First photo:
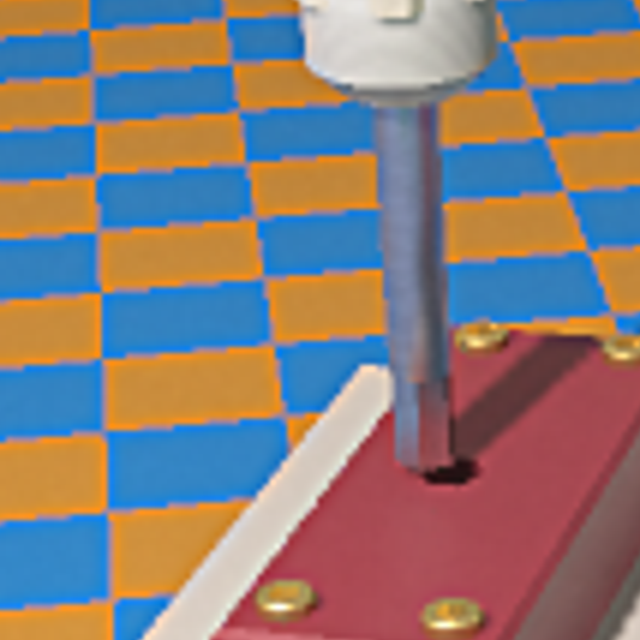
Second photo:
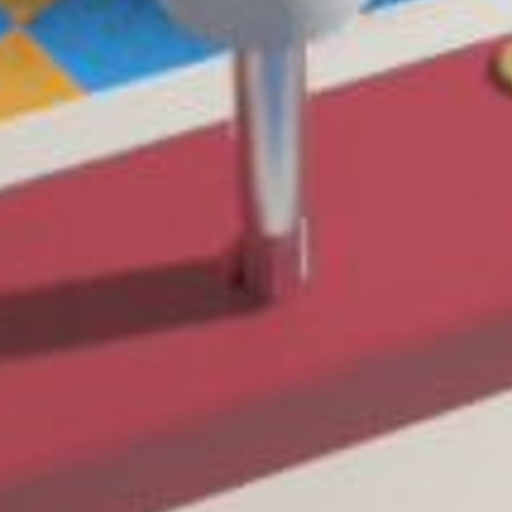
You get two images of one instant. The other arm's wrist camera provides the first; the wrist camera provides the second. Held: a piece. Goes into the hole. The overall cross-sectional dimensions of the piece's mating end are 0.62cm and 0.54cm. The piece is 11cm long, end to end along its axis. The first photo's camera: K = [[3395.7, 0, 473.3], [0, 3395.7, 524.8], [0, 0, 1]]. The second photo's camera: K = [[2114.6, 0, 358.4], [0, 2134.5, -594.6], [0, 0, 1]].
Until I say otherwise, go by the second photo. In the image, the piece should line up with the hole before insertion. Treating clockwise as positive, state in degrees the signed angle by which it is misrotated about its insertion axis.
+20.3°

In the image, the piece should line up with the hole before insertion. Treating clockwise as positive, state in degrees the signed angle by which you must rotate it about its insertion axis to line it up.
-20.3°

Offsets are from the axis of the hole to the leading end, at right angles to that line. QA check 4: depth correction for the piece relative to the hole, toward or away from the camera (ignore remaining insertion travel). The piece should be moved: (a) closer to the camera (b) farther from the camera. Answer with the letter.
b

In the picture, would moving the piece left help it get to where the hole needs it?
Yes

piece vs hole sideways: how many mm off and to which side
1.5 mm, right
